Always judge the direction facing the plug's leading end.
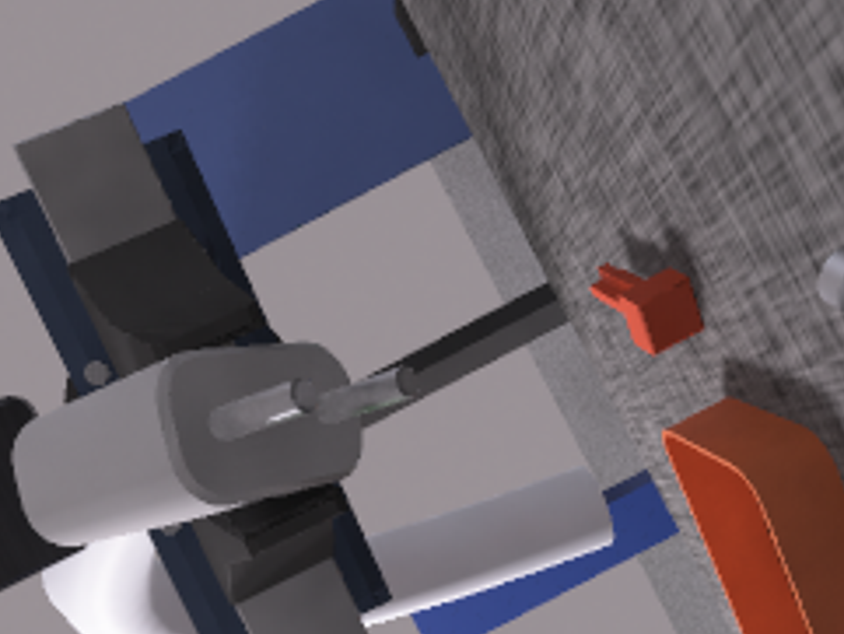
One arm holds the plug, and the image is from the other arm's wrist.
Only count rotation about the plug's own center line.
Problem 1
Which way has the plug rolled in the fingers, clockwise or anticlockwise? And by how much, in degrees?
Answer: 15° clockwise
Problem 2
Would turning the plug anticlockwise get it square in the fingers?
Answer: Yes
